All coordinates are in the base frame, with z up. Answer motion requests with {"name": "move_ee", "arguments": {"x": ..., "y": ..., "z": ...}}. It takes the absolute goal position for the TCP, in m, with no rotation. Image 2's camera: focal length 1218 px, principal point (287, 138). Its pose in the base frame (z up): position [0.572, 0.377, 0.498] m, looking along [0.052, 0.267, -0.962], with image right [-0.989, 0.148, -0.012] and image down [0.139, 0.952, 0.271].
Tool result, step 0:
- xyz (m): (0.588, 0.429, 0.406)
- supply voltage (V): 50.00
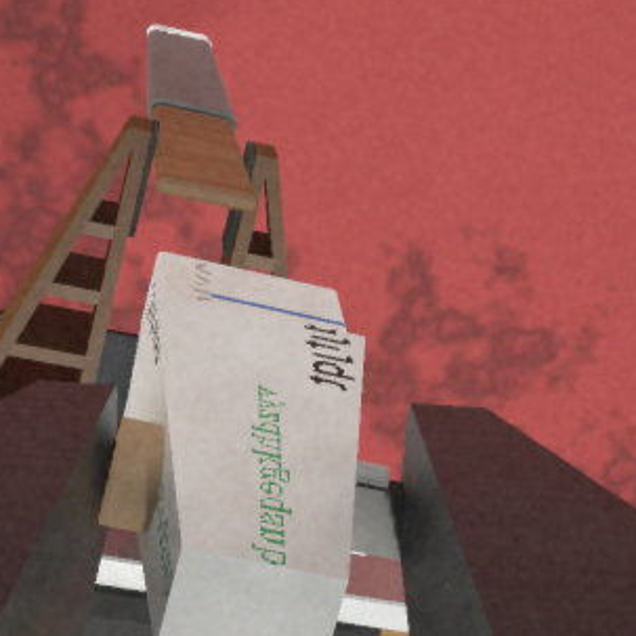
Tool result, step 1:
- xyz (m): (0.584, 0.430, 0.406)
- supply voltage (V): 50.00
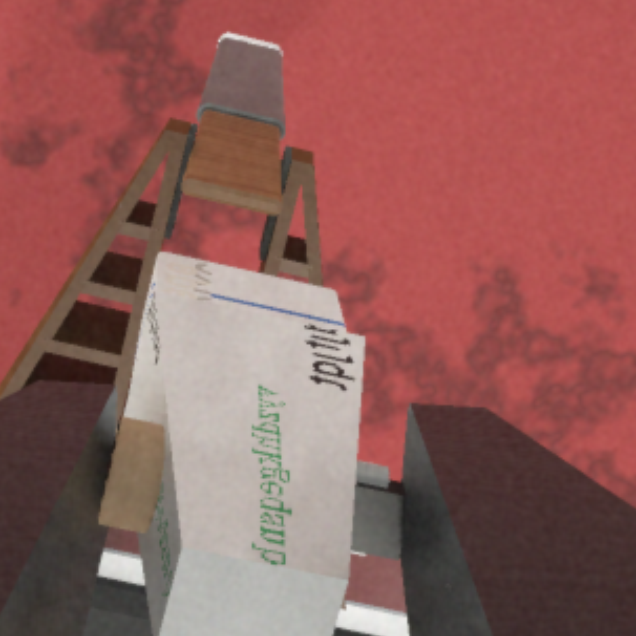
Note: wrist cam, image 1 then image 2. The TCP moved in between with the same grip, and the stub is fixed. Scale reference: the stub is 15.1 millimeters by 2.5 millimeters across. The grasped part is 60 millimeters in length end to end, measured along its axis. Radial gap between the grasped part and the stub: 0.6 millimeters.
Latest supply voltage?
50.00 V
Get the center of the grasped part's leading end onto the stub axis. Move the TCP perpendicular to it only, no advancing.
{"name": "move_ee", "arguments": {"x": 0.586, "y": 0.427, "z": 0.406}}
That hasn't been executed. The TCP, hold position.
{"name": "move_ee", "arguments": {"x": 0.584, "y": 0.430, "z": 0.406}}
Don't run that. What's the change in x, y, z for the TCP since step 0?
(-0.004, 0.001, 0.000)
